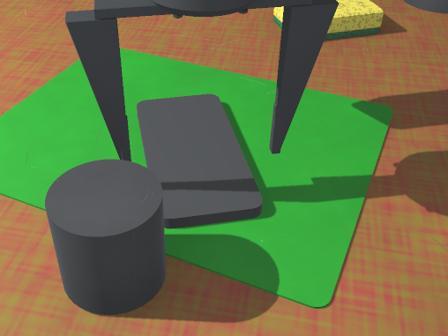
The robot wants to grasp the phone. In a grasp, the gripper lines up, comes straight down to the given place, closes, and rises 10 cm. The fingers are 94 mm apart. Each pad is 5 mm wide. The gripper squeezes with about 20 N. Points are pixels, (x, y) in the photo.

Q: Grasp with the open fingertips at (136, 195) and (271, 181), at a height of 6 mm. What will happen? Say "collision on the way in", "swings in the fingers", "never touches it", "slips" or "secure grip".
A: secure grip
